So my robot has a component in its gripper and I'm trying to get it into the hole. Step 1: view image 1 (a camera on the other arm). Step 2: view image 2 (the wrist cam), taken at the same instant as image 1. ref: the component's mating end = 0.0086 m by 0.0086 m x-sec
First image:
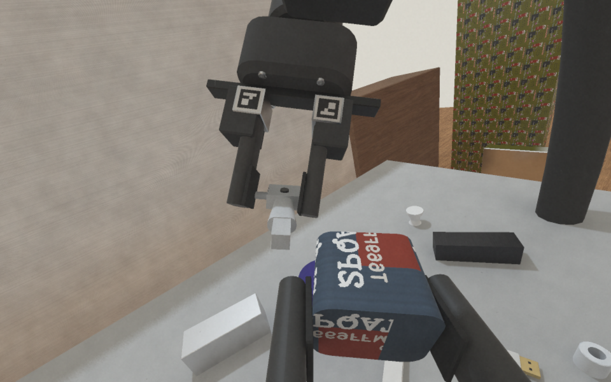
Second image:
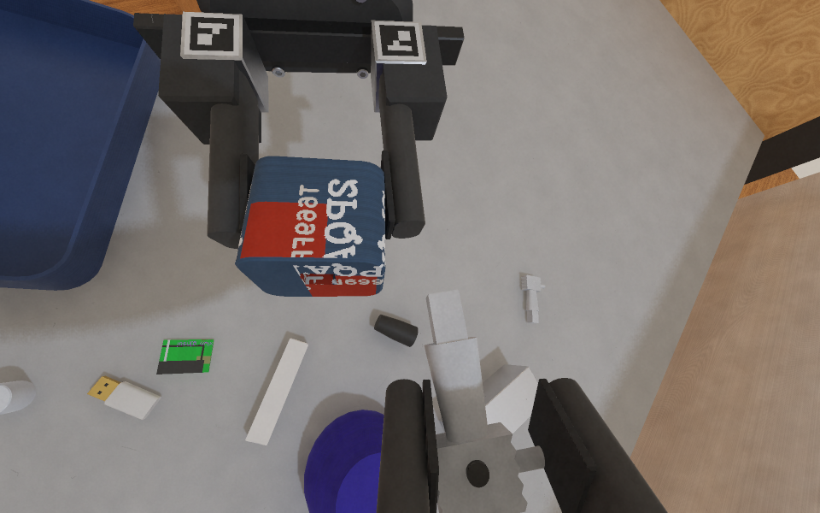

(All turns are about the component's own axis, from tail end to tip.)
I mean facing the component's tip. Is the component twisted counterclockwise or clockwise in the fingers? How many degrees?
1 deg counterclockwise
